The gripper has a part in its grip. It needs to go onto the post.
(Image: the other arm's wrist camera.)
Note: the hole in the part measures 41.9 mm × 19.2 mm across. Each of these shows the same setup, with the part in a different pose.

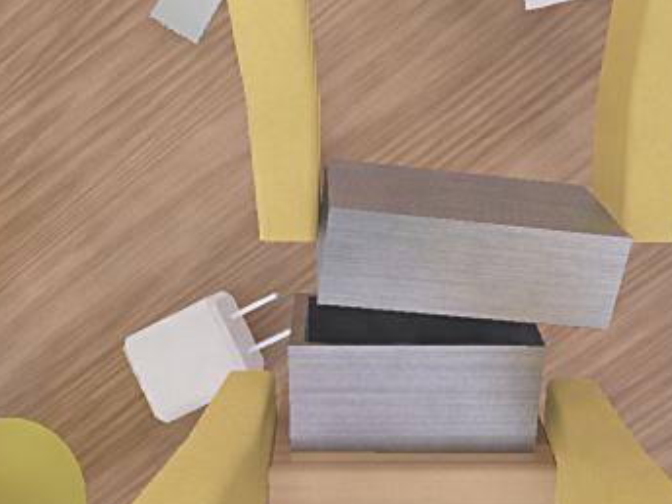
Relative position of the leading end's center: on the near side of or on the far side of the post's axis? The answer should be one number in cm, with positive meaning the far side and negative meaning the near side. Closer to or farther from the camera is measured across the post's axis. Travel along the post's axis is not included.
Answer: 0.27
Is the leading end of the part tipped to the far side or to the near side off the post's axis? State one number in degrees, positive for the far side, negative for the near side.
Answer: -1
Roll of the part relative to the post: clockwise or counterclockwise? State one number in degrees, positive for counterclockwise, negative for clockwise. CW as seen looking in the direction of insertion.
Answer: 2
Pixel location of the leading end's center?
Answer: [452, 283]
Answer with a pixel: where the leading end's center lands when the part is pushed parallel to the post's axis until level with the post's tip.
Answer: [450, 312]

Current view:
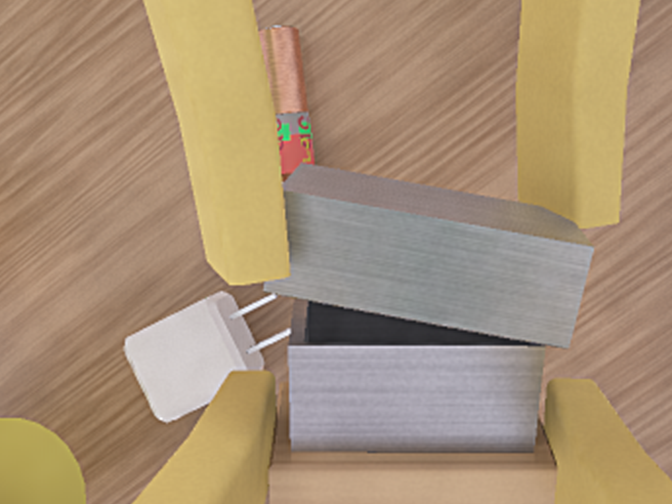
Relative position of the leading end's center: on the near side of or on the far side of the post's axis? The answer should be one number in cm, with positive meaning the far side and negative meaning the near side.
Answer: -0.31
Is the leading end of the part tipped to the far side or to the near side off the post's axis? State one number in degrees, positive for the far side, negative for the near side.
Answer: -9
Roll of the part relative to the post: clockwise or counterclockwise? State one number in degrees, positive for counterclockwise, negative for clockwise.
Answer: -6
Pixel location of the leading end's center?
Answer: [414, 295]
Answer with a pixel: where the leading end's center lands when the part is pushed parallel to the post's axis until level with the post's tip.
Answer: [413, 327]
